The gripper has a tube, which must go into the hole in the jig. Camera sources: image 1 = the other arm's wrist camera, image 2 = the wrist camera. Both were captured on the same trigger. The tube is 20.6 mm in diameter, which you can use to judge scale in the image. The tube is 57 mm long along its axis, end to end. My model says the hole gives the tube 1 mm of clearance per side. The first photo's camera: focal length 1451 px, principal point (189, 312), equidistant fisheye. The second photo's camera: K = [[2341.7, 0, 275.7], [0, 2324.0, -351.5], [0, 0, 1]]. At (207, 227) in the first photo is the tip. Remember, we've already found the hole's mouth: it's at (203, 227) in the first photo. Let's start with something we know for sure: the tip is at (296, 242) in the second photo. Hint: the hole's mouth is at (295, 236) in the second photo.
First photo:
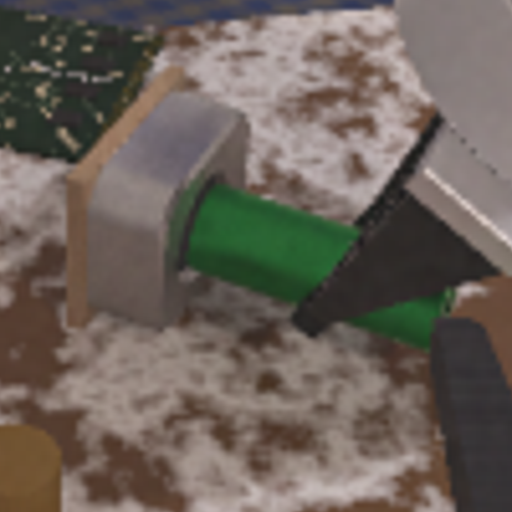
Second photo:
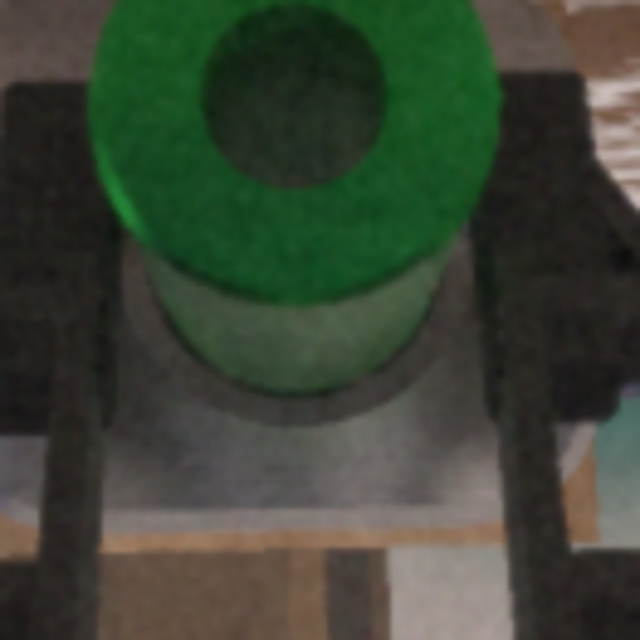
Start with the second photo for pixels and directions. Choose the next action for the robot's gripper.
It's lined up and straight, so push it straight in.
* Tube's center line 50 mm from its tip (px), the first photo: (419, 299)
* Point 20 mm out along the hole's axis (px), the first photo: (285, 255)
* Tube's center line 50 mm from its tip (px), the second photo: (294, 118)
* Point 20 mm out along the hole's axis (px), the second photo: (294, 195)
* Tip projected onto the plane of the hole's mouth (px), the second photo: (296, 244)
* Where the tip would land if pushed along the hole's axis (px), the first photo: (202, 225)
